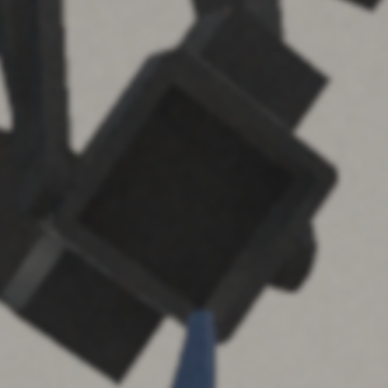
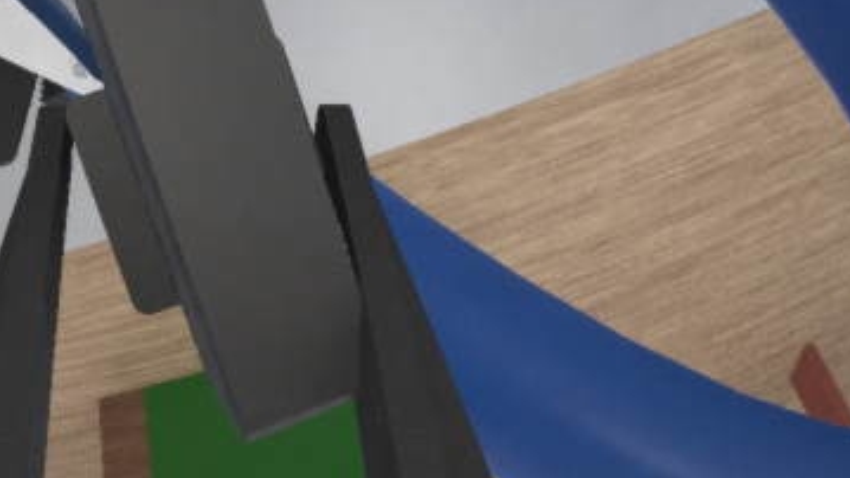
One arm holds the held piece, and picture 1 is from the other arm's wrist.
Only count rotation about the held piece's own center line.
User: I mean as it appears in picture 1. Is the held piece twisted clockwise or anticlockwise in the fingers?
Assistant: clockwise
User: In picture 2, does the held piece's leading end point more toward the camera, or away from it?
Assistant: away
